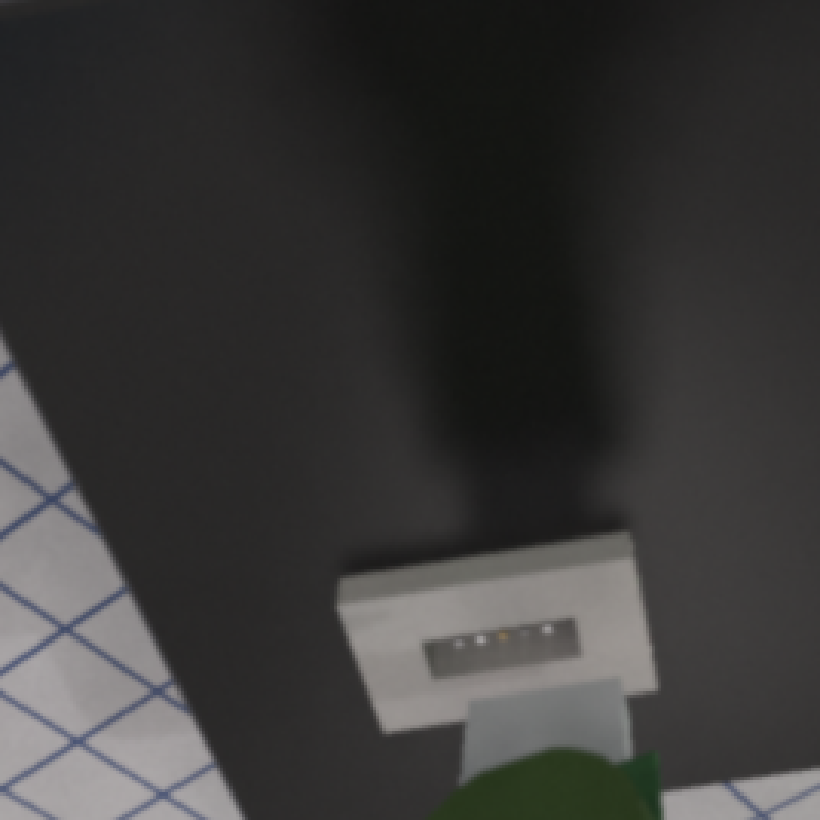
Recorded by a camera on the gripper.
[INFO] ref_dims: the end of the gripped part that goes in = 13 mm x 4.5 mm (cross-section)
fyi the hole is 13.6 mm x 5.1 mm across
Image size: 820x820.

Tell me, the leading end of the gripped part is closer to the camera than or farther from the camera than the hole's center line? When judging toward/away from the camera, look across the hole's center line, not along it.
farther
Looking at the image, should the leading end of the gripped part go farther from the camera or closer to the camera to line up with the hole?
closer
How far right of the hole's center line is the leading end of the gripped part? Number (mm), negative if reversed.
4
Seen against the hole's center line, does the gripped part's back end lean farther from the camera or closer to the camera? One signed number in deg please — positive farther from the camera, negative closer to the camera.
-8.3
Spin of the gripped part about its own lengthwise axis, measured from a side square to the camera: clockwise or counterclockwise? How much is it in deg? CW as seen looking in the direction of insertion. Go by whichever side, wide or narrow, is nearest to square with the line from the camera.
counterclockwise, 11.8°
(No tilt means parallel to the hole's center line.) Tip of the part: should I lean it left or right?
Left.
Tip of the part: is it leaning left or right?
Right.
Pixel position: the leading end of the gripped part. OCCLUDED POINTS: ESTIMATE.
[549, 706]
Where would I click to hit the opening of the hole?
[503, 649]
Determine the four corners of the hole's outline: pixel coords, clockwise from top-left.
[420, 641], [574, 617], [583, 656], [433, 680]
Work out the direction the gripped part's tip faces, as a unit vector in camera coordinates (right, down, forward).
[0.00, -0.40, 0.92]
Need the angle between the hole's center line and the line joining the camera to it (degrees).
48.7°
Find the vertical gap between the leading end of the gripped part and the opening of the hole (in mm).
5 mm
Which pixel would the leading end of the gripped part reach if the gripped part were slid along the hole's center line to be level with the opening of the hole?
[546, 656]
